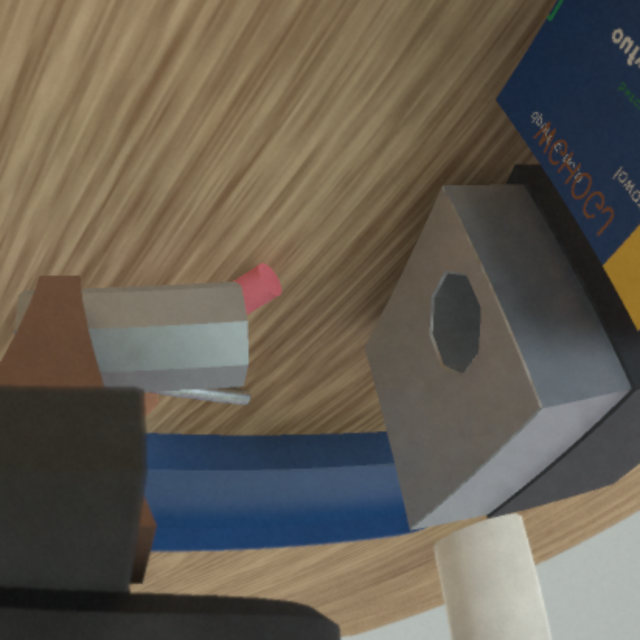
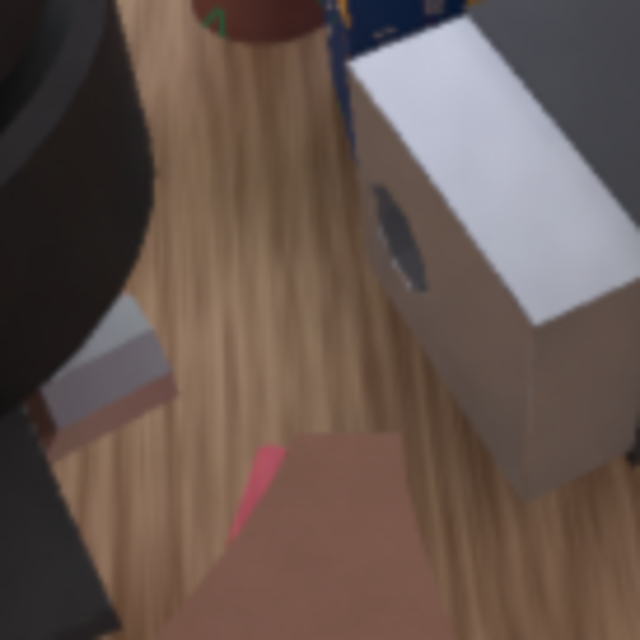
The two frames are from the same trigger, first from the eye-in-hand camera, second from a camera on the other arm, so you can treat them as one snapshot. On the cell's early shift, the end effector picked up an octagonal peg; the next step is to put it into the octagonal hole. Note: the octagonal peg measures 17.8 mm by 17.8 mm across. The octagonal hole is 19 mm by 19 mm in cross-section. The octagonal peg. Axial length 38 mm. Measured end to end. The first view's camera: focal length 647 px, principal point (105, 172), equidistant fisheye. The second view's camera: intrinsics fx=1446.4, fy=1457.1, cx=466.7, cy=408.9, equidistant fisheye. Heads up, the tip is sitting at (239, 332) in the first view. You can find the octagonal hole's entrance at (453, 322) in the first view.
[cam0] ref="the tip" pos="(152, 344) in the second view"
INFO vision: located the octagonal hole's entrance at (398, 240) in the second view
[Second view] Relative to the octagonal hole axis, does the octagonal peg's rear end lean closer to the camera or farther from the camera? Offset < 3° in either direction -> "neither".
neither
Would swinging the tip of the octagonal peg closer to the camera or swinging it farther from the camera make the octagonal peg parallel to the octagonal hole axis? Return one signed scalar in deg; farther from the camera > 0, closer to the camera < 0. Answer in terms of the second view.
-2
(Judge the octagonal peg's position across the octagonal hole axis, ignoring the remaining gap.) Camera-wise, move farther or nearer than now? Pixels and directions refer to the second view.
Nearer
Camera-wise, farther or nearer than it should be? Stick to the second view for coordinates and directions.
Farther
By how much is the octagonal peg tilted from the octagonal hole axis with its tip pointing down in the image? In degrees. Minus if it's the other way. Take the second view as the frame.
-3
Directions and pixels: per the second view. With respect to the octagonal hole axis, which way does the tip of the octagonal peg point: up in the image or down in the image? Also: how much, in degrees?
Up, 3°
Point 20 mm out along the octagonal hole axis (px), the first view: (363, 330)
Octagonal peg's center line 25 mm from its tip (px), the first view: (99, 339)
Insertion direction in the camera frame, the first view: [1.00, 0.00, 0.00]
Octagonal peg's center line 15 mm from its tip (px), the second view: (70, 386)
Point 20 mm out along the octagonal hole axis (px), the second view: (290, 288)
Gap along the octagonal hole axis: 44.3 mm
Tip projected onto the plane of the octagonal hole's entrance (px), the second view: (394, 235)
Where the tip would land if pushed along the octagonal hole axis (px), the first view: (455, 319)
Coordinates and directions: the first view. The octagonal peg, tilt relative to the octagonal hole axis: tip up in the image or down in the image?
Up
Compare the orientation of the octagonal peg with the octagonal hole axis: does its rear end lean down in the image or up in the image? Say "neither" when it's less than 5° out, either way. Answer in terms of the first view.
neither
